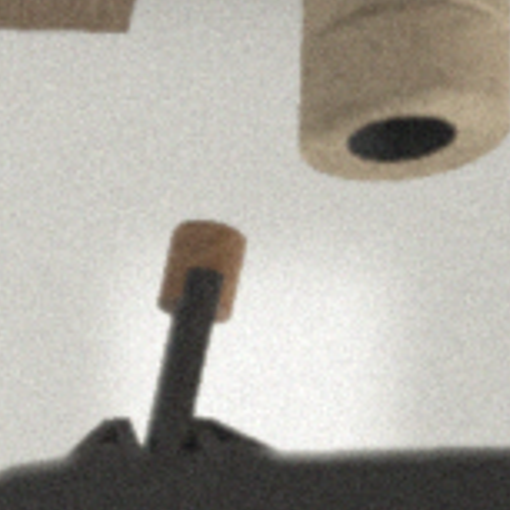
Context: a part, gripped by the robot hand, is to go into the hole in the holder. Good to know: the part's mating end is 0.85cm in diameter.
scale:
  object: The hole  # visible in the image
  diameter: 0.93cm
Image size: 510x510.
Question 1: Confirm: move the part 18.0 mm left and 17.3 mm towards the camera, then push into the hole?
Not yet. That move goes the wrong way. Tilt the part's back end 9° right and 3° away from the camera, pivoting on its leading end. Shift the part 18.0 mm right and 17.3 mm towards the camera. Then guide it straight in.
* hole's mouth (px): (400,140)
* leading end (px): (210,235)
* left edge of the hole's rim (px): (345,143)
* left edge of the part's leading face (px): (174,231)
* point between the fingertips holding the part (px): (156,439)
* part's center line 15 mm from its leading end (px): (182,363)
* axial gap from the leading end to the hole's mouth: 1.5 mm
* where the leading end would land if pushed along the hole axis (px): (210,222)
